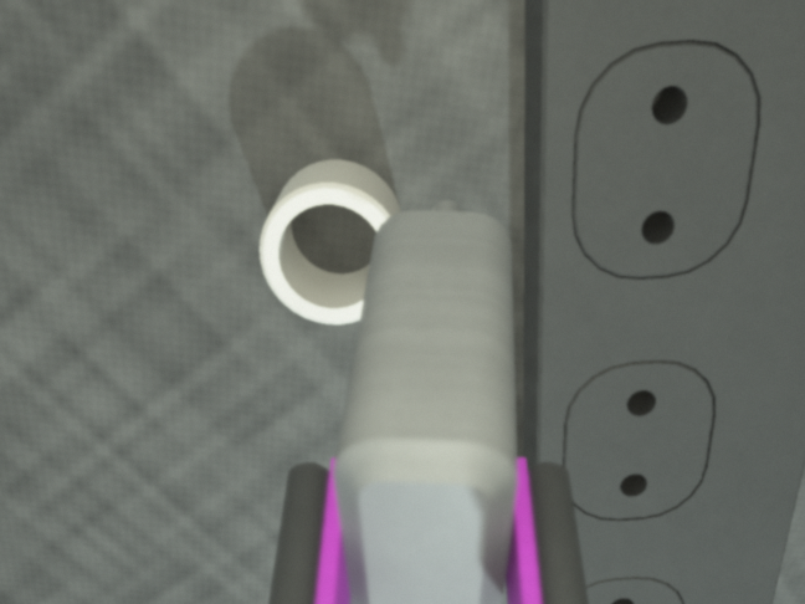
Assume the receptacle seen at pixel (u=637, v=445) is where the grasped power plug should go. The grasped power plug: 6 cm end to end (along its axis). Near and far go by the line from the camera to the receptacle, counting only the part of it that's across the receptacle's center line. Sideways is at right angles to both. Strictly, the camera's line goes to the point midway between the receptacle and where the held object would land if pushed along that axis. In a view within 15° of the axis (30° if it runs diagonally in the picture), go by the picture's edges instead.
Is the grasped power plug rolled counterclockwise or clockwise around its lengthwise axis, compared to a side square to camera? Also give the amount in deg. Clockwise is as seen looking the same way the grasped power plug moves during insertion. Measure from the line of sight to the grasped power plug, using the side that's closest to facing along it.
2° counterclockwise
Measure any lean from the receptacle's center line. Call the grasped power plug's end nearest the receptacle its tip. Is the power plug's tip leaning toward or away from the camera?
It's leaning toward the camera.
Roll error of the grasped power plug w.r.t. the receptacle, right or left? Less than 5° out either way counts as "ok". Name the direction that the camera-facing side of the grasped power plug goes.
ok
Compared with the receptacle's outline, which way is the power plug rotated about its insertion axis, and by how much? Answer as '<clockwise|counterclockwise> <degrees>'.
clockwise 4
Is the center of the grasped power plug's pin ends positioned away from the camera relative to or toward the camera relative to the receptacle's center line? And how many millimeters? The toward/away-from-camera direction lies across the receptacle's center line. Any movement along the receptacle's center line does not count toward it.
52.9 mm toward
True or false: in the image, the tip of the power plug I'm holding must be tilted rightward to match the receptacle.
False
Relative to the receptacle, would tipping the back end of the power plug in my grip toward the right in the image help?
Yes
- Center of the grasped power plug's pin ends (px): [445, 267]
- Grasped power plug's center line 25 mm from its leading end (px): [438, 373]
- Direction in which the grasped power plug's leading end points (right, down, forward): [0.05, -0.75, 0.66]
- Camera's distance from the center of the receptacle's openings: 16.3 cm
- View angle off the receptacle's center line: 34°
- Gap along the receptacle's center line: 13.0 mm
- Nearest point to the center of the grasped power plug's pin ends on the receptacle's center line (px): [654, 481]
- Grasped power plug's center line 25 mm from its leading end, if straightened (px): [454, 328]
